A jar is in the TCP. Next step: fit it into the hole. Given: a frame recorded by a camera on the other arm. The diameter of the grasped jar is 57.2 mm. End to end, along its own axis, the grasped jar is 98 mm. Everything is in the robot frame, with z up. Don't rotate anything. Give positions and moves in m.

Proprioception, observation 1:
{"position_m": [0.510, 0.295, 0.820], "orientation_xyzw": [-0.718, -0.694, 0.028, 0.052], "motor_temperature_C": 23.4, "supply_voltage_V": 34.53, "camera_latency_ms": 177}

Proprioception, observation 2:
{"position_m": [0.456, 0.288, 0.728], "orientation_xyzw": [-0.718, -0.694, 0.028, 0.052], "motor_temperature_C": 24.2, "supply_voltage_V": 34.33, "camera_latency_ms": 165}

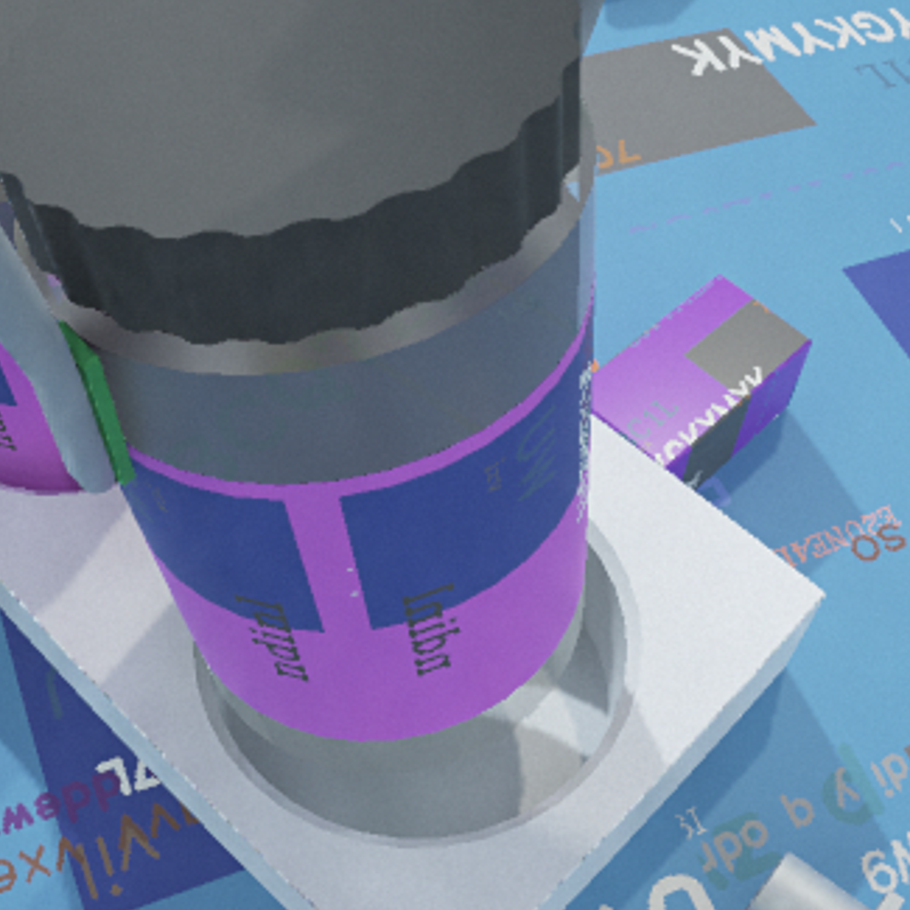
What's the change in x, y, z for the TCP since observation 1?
[-0.054, -0.007, -0.092]
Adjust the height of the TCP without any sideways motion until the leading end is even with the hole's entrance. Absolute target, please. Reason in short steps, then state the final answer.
Now at [0.456, 0.288, 0.728]
Move by [0.000, 0.000, -0.003]
x: 0.456 + 0.000 = 0.456
y: 0.288 + 0.000 = 0.288
z: 0.728 - 0.003 = 0.725
Final answer: [0.456, 0.288, 0.725]
